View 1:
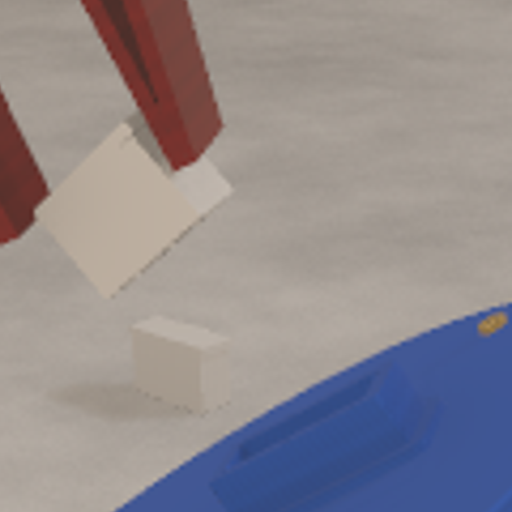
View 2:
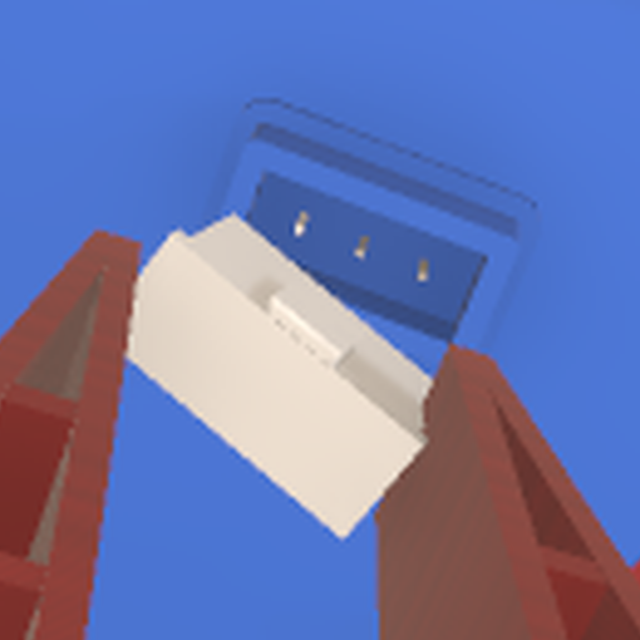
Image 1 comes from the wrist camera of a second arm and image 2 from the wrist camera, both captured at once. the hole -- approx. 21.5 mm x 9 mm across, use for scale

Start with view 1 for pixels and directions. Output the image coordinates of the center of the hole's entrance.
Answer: (301, 420)
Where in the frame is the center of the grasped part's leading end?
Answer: (170, 247)
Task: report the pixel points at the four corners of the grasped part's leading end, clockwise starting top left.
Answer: (107, 301), (201, 217), (235, 191), (141, 274)
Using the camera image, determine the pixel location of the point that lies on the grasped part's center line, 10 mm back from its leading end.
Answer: (120, 187)
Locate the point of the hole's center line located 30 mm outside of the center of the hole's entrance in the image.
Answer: (170, 225)
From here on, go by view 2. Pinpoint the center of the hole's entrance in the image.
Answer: (358, 257)
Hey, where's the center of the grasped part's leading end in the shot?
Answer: (307, 343)
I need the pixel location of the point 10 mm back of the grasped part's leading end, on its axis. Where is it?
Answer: (276, 371)
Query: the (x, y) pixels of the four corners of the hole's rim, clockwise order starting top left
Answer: (264, 169), (488, 256), (451, 344), (230, 259)
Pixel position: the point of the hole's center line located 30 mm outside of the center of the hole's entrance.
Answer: (325, 368)
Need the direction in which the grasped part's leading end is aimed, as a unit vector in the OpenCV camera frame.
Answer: [0.23, -0.22, 0.95]
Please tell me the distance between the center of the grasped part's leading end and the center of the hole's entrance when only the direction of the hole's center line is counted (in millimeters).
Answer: 27.6
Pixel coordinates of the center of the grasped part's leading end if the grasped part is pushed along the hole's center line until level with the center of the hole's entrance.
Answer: (340, 245)
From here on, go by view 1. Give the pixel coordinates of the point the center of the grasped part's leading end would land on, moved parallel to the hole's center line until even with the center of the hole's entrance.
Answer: (289, 426)
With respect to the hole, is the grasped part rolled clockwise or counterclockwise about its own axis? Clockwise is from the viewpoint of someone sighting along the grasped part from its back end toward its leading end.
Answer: Clockwise
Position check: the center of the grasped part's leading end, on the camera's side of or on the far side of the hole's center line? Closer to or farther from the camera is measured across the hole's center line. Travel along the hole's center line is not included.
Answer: Far side
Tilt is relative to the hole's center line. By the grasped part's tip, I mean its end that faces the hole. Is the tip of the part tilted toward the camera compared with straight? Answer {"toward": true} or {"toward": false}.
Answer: {"toward": true}
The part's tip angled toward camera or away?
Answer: toward
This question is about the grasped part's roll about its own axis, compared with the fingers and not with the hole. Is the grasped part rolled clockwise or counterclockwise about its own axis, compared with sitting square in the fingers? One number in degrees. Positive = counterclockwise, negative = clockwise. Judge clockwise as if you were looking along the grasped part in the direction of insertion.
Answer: -18.2
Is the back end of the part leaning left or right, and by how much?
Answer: Left, 6.5°
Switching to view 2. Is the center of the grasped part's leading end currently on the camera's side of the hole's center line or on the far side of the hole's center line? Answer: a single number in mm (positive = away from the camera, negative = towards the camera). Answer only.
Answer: -0.6
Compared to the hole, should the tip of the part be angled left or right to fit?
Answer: Left.
